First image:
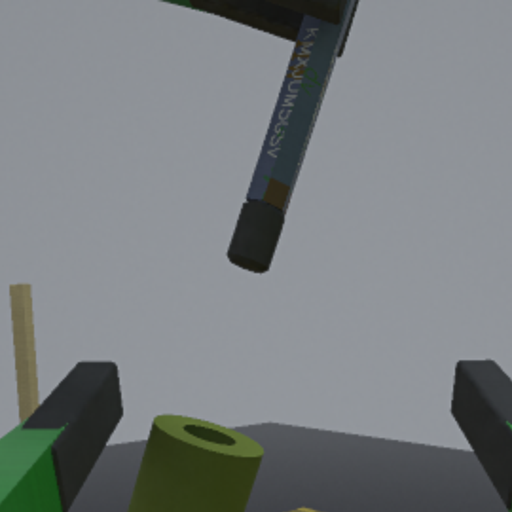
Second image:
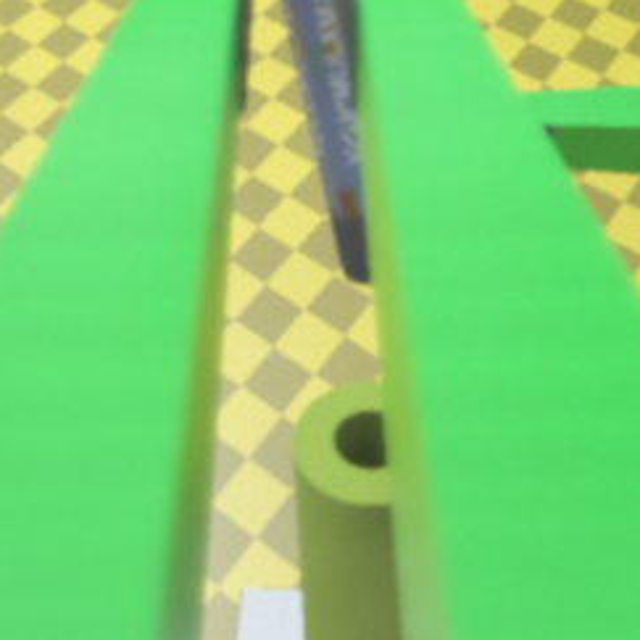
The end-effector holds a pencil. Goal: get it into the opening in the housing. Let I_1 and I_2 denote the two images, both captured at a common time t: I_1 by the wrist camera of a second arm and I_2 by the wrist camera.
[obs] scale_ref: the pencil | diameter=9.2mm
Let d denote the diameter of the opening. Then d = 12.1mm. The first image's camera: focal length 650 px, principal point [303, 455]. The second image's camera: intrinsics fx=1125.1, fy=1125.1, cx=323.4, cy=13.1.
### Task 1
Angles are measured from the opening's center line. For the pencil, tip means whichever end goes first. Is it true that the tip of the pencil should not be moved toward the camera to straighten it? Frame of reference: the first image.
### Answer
Yes
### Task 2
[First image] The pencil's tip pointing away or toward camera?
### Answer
toward
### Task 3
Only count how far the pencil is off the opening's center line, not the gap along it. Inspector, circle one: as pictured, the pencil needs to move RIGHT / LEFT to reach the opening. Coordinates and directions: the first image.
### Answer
Right
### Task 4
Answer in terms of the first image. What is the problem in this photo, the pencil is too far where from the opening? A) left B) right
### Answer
A
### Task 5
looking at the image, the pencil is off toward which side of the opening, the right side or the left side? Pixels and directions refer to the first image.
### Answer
the left side
